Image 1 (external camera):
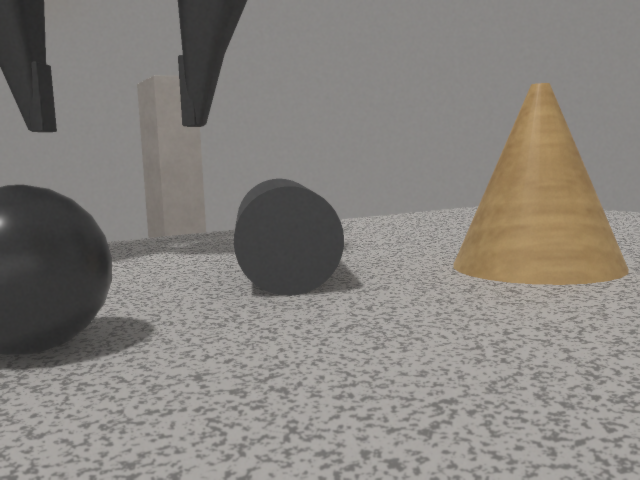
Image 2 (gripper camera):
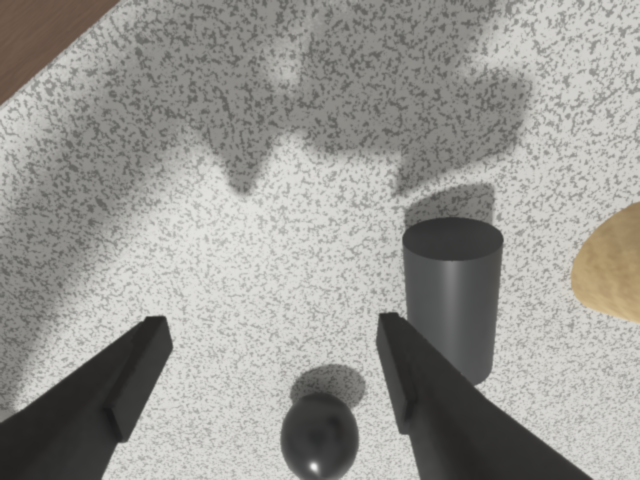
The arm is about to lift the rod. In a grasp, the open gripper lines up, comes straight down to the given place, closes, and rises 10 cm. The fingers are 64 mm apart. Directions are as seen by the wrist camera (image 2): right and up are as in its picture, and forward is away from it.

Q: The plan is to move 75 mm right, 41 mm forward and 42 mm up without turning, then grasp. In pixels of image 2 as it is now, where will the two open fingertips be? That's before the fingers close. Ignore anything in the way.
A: (386, 208) and (530, 208)

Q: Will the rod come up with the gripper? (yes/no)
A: no
